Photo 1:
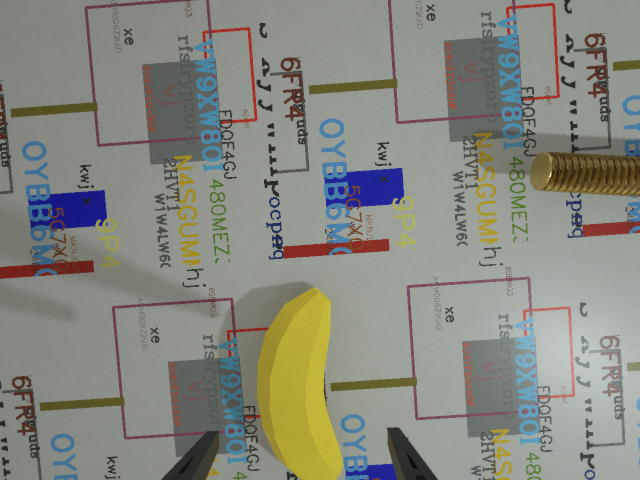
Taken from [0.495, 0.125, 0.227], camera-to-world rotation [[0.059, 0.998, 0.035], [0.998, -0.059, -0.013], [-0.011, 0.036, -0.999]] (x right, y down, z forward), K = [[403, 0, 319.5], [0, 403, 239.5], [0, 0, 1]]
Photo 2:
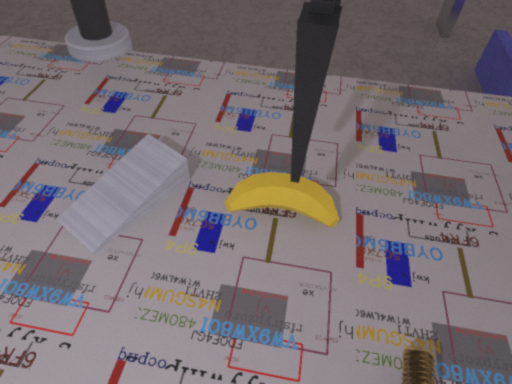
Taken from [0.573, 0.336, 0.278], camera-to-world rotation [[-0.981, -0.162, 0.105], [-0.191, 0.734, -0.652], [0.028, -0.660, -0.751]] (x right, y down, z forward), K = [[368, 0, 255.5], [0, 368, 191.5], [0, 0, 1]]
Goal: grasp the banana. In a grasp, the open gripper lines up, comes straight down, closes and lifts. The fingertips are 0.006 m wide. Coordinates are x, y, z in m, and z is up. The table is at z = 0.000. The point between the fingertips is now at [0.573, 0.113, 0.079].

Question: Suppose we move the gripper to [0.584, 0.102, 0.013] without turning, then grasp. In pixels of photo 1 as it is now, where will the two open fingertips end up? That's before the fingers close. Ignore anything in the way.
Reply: [232, 394] and [348, 391]

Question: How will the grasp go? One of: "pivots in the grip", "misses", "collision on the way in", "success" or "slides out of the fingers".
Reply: success
